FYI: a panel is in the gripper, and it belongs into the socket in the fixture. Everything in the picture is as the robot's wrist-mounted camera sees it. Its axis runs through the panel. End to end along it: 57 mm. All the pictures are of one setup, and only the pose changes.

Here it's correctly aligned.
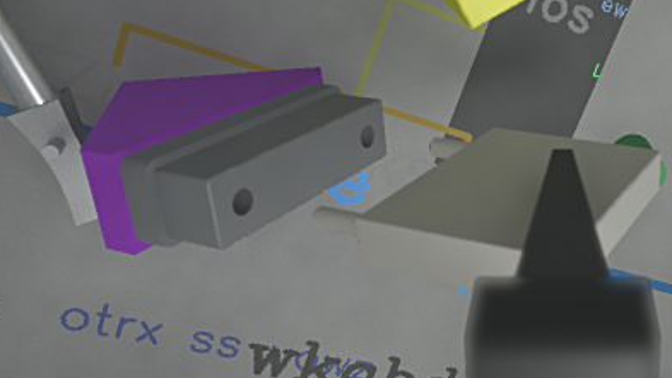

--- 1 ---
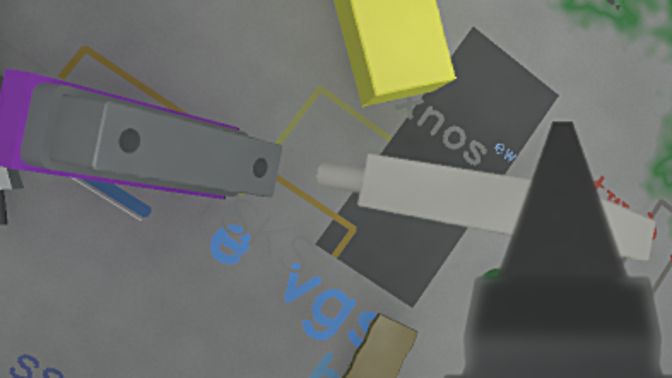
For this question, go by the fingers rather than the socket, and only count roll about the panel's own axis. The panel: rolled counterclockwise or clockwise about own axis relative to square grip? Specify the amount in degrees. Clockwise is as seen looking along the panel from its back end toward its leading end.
29 deg clockwise

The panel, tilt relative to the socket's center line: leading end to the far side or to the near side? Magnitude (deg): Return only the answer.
0 deg

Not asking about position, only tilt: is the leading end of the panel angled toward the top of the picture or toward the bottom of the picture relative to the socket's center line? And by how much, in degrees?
0 deg

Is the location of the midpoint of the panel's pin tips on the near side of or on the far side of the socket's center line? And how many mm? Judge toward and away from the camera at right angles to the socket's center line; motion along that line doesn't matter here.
7.8 mm to the near side
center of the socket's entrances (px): (201, 155)
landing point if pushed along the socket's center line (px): (177, 152)

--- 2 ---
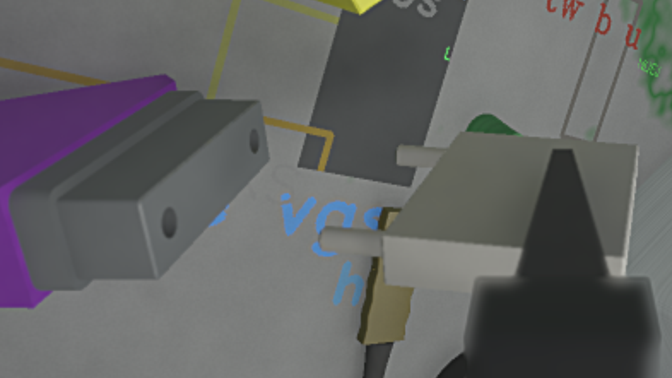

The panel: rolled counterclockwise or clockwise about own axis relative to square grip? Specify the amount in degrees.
0 deg

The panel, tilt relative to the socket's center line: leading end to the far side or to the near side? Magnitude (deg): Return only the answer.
6 deg to the far side

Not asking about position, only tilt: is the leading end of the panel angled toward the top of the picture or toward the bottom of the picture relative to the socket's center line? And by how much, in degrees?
5 deg up

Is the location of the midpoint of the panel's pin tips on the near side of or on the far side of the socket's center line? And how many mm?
1.2 mm to the far side
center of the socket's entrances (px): (217, 177)
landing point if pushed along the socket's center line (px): (219, 191)

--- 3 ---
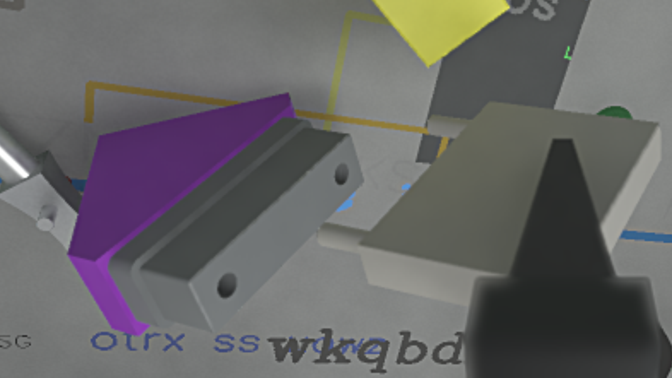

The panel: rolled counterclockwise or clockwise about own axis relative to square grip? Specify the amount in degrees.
13 deg counterclockwise

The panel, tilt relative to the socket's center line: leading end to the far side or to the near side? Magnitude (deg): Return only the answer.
0 deg

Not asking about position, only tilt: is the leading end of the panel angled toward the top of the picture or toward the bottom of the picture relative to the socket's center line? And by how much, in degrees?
0 deg

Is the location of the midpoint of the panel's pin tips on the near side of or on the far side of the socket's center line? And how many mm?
6.2 mm to the near side
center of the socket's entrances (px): (289, 225)
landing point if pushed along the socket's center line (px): (285, 157)

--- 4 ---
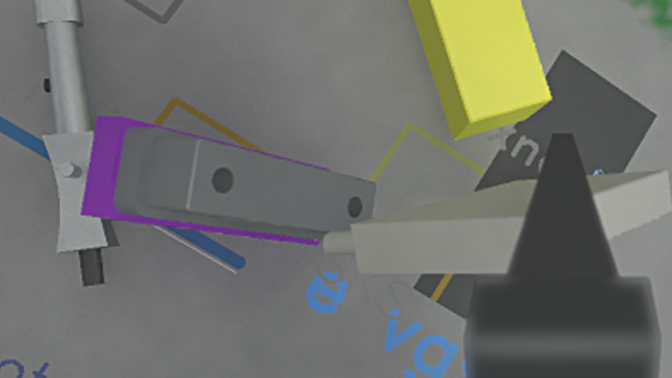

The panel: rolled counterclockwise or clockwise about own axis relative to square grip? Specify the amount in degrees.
11 deg clockwise

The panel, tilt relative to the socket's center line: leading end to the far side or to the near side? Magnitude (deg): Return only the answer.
7 deg to the far side

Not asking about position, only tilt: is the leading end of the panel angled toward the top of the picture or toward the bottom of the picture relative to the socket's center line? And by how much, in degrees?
6 deg down

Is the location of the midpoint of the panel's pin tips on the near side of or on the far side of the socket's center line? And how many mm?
4.4 mm to the far side
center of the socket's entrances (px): (295, 195)
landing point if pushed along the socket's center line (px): (306, 213)

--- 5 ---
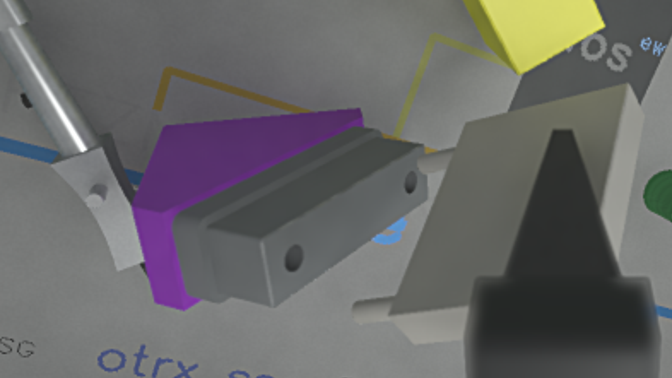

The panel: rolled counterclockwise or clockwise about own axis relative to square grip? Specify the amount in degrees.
25 deg counterclockwise

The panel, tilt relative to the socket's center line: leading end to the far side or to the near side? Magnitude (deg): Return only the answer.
8 deg to the far side

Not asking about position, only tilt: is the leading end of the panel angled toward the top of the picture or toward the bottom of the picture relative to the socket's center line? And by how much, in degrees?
17 deg down

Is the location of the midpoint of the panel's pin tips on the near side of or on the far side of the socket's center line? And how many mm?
1.1 mm to the far side
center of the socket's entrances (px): (358, 216)
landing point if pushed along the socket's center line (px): (359, 226)

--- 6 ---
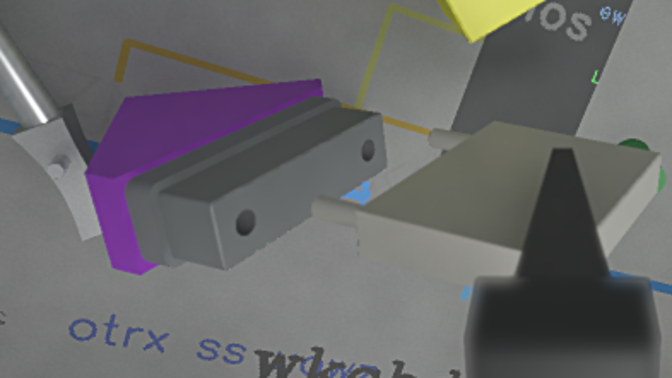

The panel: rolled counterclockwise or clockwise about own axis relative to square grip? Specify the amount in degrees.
0 deg

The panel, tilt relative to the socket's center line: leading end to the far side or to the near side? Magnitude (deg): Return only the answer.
2 deg to the near side

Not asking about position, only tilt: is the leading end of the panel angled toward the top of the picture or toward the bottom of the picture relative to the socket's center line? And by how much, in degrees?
3 deg up

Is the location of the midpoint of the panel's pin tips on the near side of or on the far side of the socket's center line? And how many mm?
3.5 mm to the near side
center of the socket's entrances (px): (313, 183)
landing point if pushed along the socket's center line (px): (308, 155)

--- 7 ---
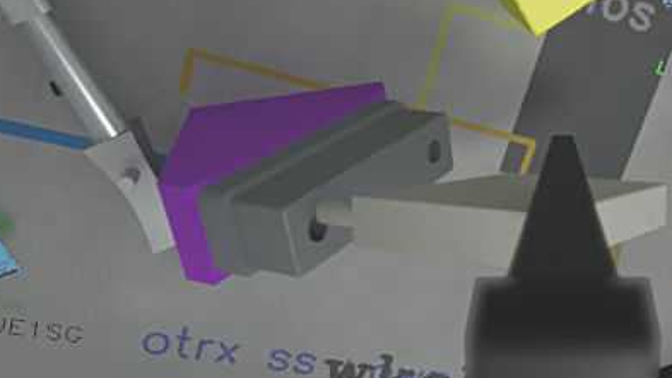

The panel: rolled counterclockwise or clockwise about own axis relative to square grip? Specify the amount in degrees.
15 deg clockwise

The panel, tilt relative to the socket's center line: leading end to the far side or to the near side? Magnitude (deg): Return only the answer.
4 deg to the far side

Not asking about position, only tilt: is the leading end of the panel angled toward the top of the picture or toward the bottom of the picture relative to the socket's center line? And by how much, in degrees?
2 deg down

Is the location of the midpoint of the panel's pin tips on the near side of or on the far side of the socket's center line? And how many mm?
2.2 mm to the far side
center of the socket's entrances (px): (382, 186)
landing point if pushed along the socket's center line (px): (385, 199)
